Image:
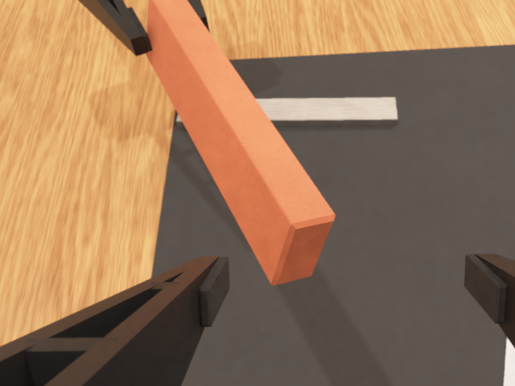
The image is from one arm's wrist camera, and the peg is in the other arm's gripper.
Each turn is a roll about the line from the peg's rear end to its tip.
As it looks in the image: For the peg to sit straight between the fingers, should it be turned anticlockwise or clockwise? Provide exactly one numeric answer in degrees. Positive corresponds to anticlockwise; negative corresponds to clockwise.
18

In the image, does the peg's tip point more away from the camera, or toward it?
Toward
